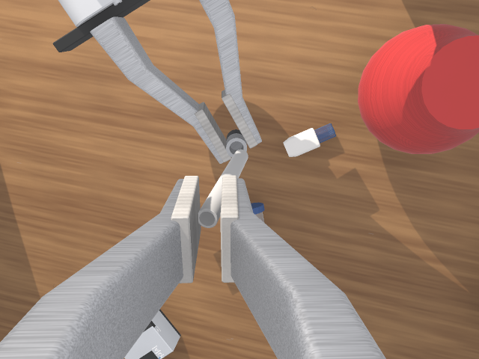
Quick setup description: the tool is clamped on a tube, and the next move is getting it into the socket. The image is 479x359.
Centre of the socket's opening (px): (236,148)
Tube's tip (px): (241,156)
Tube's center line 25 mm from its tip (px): (233,169)
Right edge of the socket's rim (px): (243,147)
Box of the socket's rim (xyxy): [229, 141, 243, 155]
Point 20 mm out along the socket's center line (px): (237,158)
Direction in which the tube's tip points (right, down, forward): [0.17, -0.36, 0.92]
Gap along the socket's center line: 8 mm
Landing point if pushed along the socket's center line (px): (240,152)
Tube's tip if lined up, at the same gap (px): (236,151)
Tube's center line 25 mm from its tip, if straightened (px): (242,170)
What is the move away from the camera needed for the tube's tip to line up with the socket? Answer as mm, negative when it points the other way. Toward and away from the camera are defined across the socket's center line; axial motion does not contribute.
-3
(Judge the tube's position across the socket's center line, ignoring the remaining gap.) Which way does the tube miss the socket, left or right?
right
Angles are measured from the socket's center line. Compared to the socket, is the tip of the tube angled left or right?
Right.
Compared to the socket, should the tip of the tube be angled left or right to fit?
Left.
